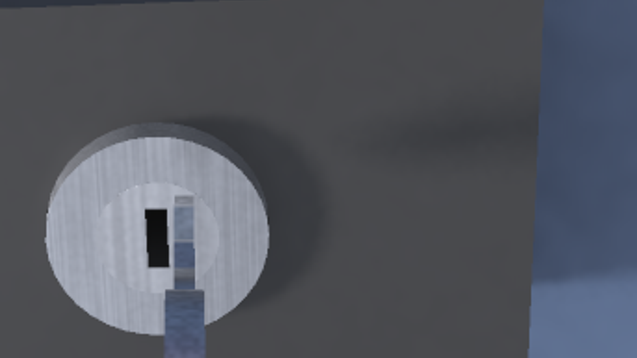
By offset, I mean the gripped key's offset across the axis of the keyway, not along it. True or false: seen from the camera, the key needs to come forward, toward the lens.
False
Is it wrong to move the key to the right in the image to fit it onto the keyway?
Yes
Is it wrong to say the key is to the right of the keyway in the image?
No
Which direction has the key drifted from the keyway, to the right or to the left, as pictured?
It has drifted to the right.
